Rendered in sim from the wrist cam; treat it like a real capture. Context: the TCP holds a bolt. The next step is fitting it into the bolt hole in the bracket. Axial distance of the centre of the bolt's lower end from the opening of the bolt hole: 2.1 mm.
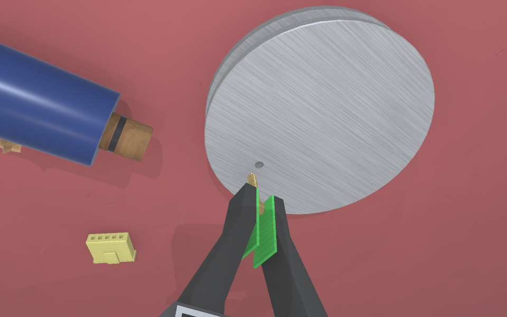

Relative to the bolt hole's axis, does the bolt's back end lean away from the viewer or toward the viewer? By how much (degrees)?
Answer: Toward, 7°
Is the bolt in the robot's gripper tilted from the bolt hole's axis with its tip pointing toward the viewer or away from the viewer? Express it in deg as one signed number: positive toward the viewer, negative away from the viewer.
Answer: -7
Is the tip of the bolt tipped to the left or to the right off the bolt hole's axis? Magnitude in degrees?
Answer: Left, 1°
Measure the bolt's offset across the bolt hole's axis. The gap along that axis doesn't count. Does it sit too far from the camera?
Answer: Yes.
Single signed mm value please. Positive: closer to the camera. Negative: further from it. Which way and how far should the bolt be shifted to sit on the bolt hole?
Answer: 4.8
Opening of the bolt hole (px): (259, 164)
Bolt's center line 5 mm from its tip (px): (252, 182)
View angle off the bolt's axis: 36°
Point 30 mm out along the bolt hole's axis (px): (267, 214)
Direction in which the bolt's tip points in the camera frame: [-0.10, -0.52, 0.85]
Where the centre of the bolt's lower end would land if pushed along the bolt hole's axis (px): (251, 173)
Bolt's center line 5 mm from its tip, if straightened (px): (252, 184)
